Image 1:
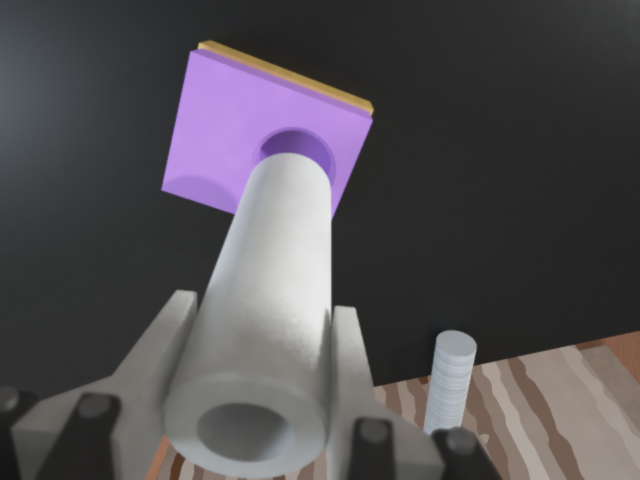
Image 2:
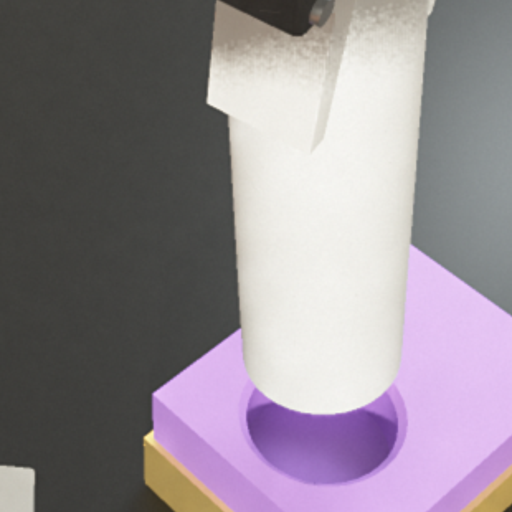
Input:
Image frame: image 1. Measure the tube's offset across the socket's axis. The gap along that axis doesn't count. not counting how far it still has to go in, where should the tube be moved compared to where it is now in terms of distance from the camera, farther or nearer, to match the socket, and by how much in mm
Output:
nearer, 2.7 mm
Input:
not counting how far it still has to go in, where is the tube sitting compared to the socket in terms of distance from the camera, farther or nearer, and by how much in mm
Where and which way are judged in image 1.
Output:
farther, 2.7 mm
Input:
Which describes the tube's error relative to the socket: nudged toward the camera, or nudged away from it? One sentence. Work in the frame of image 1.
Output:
It's nudged away from the camera.
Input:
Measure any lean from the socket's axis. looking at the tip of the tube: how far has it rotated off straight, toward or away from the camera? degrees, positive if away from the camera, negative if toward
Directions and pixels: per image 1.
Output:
-5°
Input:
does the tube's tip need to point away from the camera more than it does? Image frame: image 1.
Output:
yes
